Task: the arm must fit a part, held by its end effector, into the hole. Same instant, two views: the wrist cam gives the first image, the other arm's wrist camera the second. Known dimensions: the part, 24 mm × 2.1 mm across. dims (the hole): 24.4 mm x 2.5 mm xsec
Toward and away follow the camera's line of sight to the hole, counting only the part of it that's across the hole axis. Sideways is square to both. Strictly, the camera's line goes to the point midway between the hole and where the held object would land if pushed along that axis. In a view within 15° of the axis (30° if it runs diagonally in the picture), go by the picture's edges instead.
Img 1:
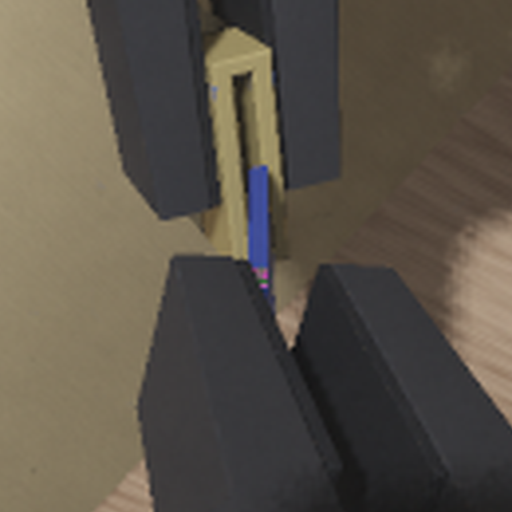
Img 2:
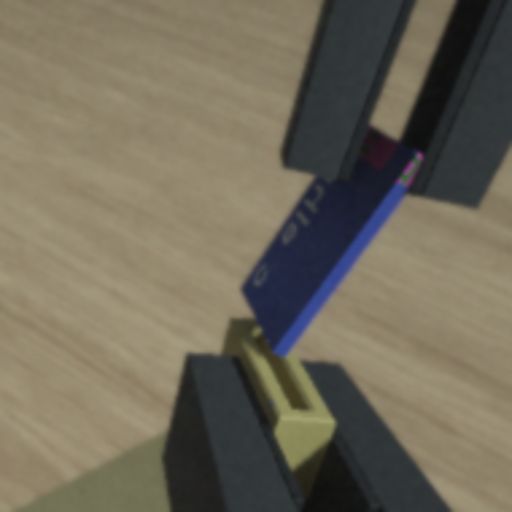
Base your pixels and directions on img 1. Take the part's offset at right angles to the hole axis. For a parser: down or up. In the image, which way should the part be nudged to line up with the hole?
up

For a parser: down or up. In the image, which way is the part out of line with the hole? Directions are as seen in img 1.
down

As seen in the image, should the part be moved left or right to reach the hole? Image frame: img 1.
Left

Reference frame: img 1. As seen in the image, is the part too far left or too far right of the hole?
Too far right

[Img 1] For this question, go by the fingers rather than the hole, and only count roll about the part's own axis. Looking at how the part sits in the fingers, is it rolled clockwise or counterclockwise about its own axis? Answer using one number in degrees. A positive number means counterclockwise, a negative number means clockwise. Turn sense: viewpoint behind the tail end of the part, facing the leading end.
15

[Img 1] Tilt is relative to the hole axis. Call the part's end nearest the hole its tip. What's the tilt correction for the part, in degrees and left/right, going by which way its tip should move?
19° left

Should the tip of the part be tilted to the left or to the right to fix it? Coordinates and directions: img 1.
The tip should be tilted to the left.

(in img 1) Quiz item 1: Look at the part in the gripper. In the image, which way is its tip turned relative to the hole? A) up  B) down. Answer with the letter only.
A

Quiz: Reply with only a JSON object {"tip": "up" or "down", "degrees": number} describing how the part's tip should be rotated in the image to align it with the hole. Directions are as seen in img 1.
{"tip": "down", "degrees": 6}

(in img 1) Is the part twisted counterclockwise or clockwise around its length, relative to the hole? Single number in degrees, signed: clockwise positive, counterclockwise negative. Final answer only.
2

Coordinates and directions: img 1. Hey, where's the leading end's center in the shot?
[264, 248]

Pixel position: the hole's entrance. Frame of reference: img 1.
[253, 166]

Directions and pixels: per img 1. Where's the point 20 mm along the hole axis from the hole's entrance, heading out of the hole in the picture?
[313, 220]

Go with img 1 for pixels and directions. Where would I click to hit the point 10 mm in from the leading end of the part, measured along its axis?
[263, 284]

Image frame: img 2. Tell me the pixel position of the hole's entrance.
[277, 362]

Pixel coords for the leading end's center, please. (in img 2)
[259, 320]

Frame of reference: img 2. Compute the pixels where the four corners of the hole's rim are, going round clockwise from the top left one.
[249, 324], [264, 325], [311, 409], [293, 407]

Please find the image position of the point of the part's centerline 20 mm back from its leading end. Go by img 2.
[336, 211]

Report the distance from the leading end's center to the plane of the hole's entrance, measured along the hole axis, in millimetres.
1

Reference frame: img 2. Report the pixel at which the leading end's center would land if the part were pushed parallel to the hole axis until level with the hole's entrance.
[258, 326]

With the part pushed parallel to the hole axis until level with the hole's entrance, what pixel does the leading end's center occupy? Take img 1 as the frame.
[261, 245]

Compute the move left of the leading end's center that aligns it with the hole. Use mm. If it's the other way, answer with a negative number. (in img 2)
-4

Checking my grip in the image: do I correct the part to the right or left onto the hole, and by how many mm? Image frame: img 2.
Right, 4 mm
